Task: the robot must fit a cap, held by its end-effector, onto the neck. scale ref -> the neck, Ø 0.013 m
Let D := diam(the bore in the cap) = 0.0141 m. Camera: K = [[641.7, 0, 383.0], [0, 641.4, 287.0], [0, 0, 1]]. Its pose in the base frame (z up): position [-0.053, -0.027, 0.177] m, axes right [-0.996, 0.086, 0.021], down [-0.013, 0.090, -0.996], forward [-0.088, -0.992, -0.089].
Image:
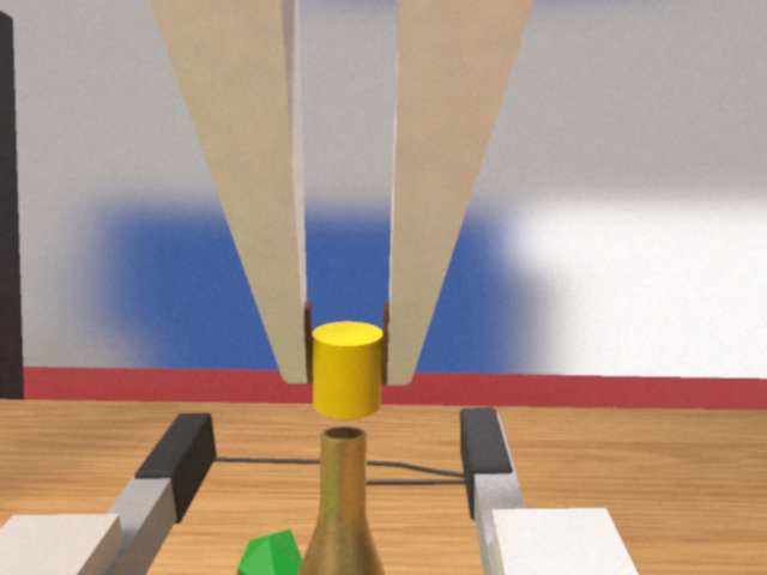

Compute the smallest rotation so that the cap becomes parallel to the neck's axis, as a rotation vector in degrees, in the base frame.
[11, -1, 0]
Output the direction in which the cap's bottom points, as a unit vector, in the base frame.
[-0.02, -0.19, -0.98]
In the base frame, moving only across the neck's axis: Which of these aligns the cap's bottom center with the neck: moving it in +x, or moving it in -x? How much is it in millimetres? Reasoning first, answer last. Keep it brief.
Move right ≈ -0.8 mm, along [-1.00, 0.03, 0.00]
Move away from the camera ≈ 3.3 mm, along [-0.03, -1.00, 0.00]
x: -0.8 × -1.0 + 3.3 × -0.03 = 0.7 mm
=> +x, 0.7 mm
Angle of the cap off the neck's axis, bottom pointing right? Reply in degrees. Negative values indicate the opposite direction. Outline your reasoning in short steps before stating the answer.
Bottom at (347, 404)
20 mm back along its center line: (347, 335)
If it were straight, that would be at (348, 331)
The difference has a component of 0.8 px left
At about 3.76 px/mm, that's 0.8 / 3.76 = 0.2 mm
Its top leans asin(0.2 / 20) = 1° that way, so its bottom points right
=> +1
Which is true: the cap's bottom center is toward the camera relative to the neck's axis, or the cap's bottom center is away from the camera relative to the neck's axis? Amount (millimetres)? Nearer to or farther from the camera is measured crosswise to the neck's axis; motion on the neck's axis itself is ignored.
toward, 3.3 mm
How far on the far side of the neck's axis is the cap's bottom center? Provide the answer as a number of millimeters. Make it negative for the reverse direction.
-3.3
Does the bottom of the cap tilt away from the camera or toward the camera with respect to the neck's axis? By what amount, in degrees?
away, 11°
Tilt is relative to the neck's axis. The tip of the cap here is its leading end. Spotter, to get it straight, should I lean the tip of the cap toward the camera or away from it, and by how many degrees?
Toward the camera, 11°
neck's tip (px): (344, 433)
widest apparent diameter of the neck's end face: 47 px
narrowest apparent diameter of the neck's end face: 15 px
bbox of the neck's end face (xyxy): [320, 425, 367, 440]
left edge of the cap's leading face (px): (313, 404)
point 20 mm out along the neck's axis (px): (345, 362)
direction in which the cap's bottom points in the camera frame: [-0.02, 0.96, 0.27]
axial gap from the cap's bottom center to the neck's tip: 9.0 mm
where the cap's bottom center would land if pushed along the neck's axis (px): (346, 436)
